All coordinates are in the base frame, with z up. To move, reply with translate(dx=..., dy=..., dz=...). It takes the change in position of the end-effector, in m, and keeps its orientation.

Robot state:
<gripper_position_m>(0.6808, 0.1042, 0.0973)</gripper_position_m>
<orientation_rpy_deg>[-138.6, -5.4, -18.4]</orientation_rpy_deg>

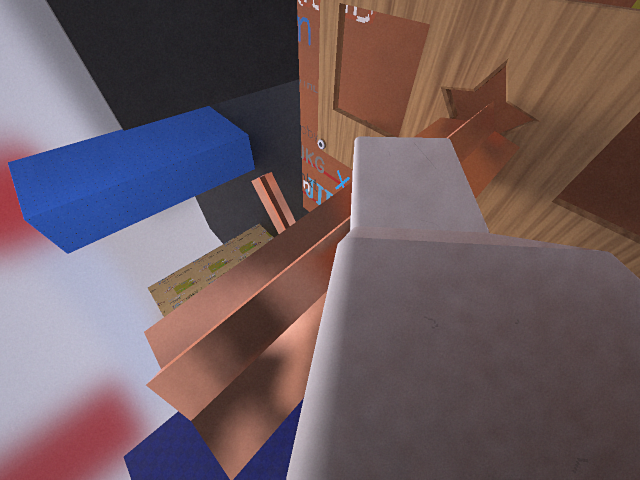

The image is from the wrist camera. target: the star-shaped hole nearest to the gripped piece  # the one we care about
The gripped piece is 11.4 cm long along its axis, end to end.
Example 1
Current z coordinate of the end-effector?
0.0973 m

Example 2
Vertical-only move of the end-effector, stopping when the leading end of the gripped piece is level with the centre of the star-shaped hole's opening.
translate(dx=0.0000, dy=0.0000, dz=-0.0023)

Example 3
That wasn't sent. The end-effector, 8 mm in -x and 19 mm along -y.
translate(dx=-0.0080, dy=-0.0190, dz=0.0000)
